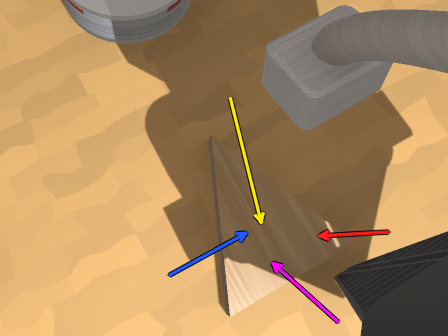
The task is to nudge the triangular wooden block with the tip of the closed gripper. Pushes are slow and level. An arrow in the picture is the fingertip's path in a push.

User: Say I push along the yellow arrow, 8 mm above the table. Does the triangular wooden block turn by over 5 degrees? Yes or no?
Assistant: Yes
